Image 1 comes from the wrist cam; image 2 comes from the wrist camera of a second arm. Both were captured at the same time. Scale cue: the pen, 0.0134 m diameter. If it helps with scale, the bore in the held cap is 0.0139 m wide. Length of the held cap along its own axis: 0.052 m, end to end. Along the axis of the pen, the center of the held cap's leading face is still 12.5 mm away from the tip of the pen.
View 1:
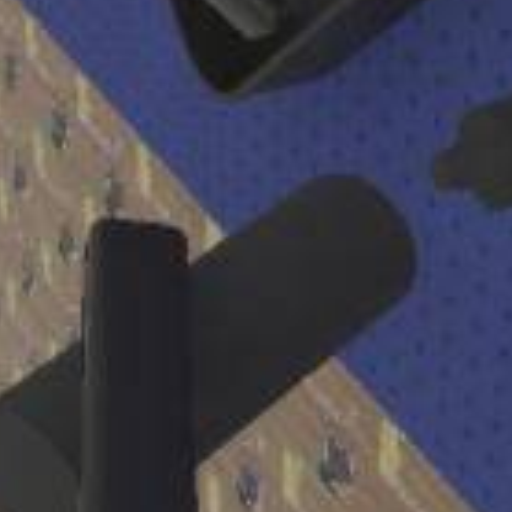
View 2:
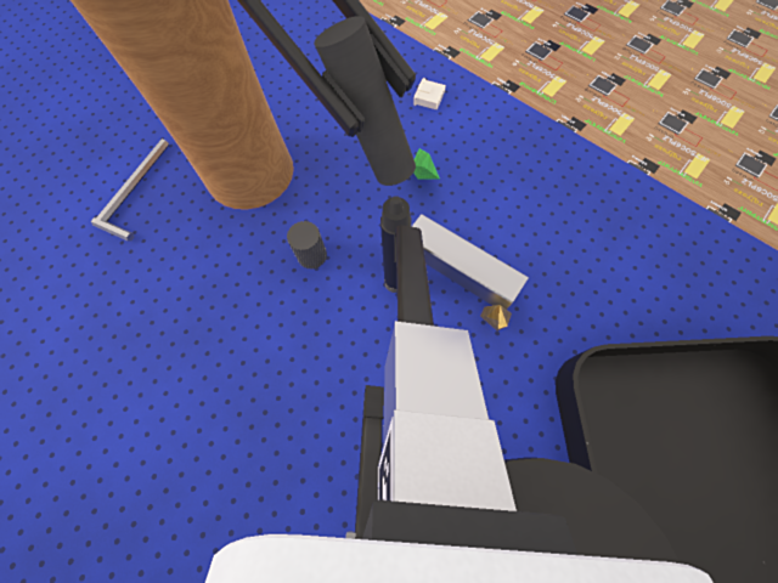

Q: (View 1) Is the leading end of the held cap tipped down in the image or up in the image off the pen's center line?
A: up
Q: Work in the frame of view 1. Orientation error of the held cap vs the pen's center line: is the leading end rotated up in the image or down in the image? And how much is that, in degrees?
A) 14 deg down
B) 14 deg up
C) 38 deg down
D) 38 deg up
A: B
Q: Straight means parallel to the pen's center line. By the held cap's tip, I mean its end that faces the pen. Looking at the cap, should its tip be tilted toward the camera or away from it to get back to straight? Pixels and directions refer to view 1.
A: toward
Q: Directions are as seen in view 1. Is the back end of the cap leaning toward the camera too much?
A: Yes
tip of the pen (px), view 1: [438, 173]
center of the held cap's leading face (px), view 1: [354, 240]
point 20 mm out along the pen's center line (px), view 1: [282, 218]
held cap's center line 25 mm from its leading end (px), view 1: [212, 347]
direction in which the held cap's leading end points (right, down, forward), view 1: [0.66, -0.41, 0.63]
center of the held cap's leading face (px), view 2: [396, 172]
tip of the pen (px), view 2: [396, 199]
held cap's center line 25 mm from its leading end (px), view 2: [372, 114]
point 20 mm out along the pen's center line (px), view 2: [396, 168]
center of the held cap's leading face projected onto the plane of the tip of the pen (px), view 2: [396, 190]
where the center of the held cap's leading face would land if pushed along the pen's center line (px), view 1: [450, 211]
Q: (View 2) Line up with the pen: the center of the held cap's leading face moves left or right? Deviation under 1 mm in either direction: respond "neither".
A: neither
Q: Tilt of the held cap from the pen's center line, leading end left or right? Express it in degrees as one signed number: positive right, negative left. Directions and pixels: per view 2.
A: 19
